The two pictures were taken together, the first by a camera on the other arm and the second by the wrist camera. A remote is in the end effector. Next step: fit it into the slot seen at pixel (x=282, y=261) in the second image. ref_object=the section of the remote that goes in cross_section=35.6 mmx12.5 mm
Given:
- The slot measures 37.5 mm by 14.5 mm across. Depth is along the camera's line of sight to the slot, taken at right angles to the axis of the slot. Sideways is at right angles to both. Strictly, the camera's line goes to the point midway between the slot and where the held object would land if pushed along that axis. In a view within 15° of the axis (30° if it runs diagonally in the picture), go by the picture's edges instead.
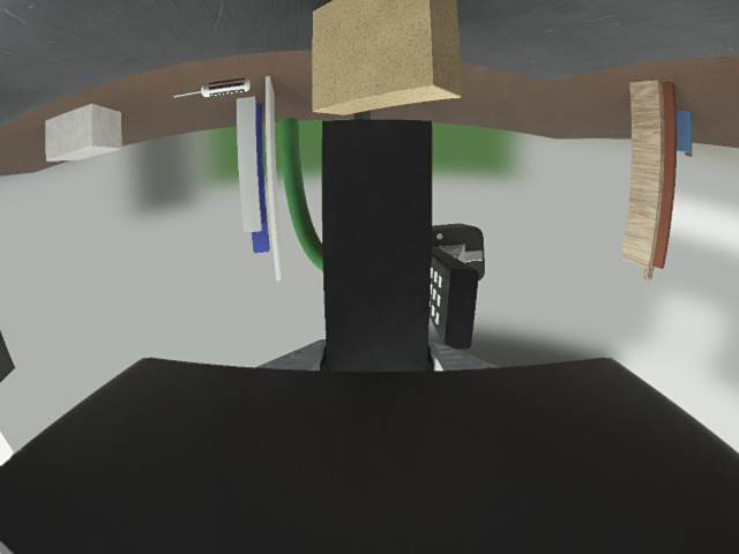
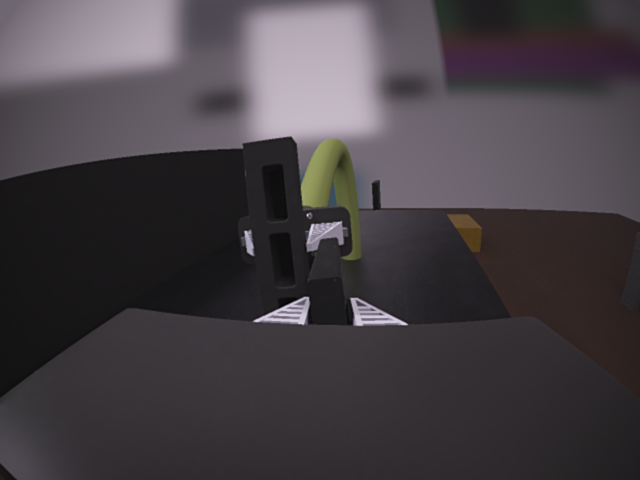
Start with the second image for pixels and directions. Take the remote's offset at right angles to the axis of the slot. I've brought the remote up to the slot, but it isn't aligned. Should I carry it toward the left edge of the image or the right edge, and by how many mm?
The left edge, 33.6 mm

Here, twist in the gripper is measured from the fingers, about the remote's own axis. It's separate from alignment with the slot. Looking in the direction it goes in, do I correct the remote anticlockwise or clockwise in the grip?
clockwise

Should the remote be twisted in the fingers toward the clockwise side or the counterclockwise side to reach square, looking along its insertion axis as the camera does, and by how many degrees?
the clockwise side, 8 degrees

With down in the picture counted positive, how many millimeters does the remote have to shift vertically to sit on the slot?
-1.6 mm

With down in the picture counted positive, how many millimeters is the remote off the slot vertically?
1.6 mm

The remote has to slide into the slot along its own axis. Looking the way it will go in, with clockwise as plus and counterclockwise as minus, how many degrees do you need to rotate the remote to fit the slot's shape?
+2°

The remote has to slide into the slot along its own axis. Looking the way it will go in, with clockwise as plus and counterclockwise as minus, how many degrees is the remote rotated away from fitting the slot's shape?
-2°

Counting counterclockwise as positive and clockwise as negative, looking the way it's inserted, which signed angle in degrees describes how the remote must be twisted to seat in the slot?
-2°
